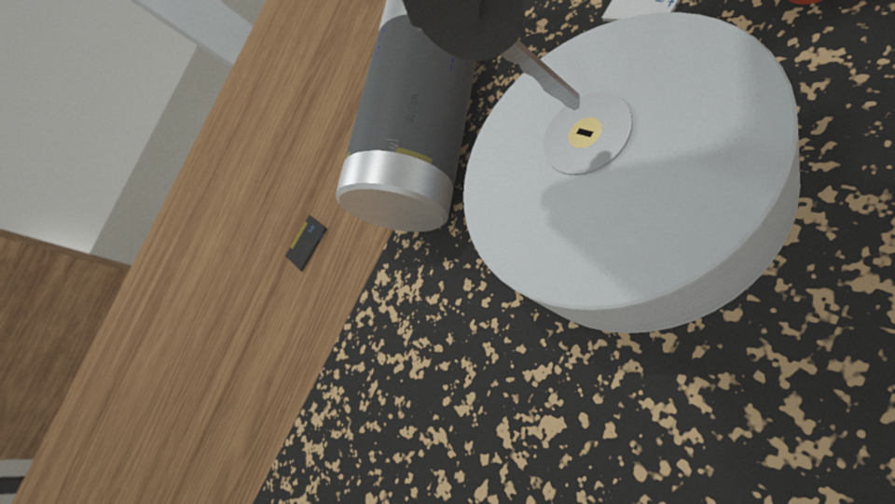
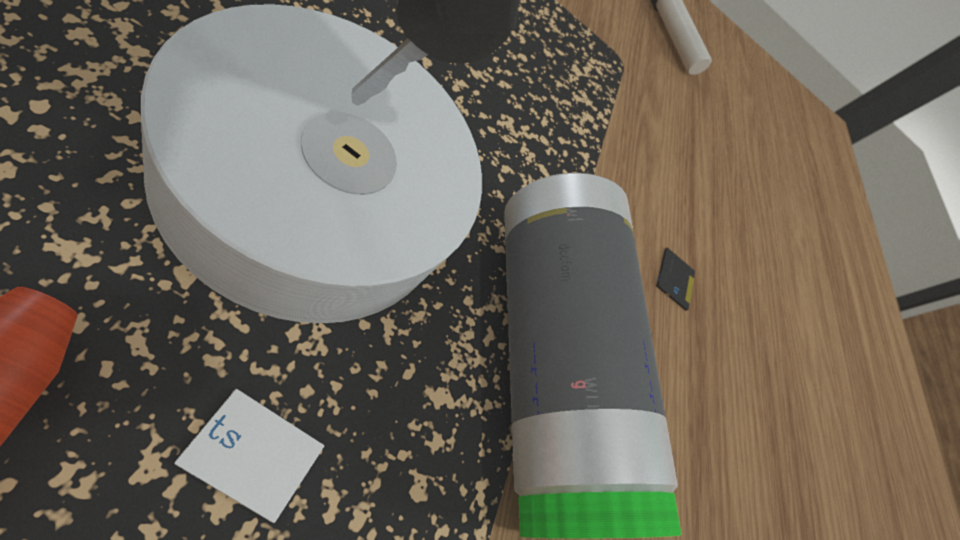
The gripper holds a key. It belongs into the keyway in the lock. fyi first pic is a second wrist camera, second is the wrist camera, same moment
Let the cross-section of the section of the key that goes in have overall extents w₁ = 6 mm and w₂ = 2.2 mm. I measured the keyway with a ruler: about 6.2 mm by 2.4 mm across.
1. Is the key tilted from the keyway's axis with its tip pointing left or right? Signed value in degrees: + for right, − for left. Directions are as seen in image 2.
-16
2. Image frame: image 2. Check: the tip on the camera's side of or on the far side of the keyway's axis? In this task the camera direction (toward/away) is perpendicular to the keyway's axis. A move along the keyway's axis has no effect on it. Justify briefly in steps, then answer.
Image 2: tip at (355, 101), keyway at (351, 151)
Image 1: tip at (577, 106), keyway at (584, 132)
Let g be the gap along the axis, d the offset away from image 2's camera, and s the offset to the right in image 2
s ≈ -5.5 mm
In image 2 it looks 13.7 mm out along the axis: 0.65 g + 0.76 d + 0.02 s = 13.7
In image 1 it looks 8.0 mm out along the axis: 0.64 g - 0.55 d + 0.54 s = 8.0
Solving: g = 18.9 mm, d = 2.0 mm
Answer: far side
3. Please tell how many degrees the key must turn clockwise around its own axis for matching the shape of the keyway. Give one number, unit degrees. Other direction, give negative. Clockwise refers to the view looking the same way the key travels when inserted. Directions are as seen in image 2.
28
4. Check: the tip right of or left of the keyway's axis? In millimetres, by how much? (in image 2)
5.5 mm left
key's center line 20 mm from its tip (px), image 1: (533, 69)
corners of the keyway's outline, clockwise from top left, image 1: (579, 127), (594, 131), (590, 137), (575, 133)
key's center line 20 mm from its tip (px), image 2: (395, 66)
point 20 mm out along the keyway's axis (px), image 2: (371, 112)
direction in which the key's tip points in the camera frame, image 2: [-0.72, 0.27, 0.64]
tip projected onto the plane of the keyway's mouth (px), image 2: (337, 139)
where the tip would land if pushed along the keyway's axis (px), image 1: (598, 137)
